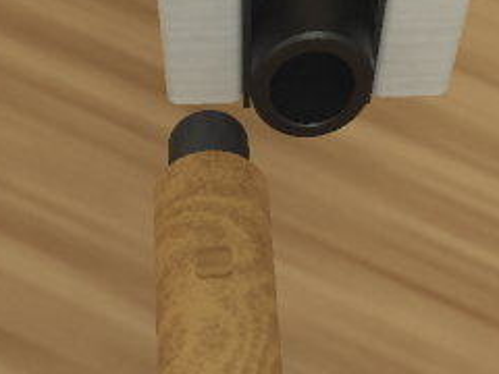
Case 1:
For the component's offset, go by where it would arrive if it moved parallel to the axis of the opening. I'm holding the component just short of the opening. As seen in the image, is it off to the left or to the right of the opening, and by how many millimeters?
To the left, 11.7 mm
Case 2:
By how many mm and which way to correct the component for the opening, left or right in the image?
11.7 mm right
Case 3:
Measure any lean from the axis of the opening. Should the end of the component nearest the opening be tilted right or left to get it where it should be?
right
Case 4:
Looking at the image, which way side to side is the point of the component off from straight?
Left
